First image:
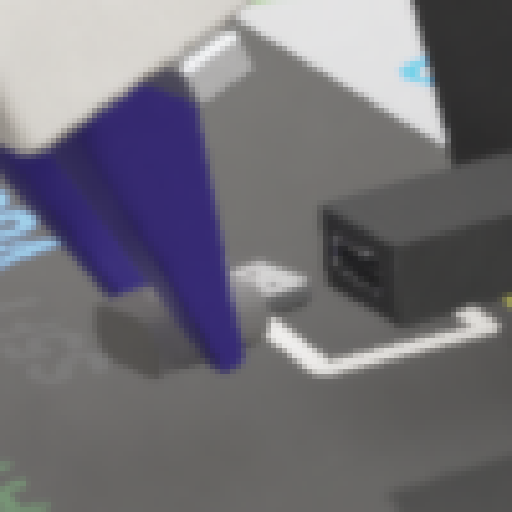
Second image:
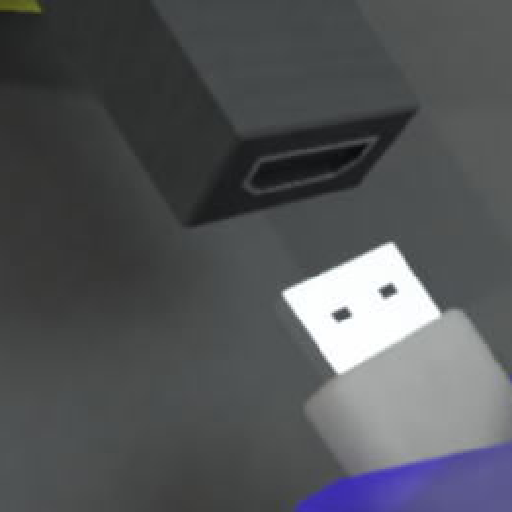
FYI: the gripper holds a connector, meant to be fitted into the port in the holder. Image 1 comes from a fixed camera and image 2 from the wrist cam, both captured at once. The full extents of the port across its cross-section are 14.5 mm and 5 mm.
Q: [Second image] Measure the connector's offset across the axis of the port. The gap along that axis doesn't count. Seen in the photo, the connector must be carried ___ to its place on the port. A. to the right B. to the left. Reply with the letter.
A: A

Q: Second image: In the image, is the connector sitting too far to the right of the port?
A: No

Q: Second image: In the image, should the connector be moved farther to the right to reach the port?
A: Yes

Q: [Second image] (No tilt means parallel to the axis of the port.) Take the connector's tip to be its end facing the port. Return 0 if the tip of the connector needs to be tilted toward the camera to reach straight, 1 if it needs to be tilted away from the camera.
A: 1

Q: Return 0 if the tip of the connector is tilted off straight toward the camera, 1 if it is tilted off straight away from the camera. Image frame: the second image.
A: 0

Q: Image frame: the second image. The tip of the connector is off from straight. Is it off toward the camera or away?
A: toward

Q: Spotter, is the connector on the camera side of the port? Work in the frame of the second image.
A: Yes

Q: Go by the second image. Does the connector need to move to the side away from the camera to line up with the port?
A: Yes

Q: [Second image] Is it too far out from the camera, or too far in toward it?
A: Too far in toward the camera, 1.5 mm.
